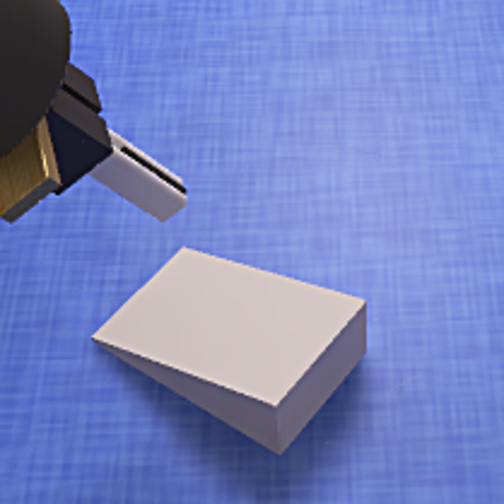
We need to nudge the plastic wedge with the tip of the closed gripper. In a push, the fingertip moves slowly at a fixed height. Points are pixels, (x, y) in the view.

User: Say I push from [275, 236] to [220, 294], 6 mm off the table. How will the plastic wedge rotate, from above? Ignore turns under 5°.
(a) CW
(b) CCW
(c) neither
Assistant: b
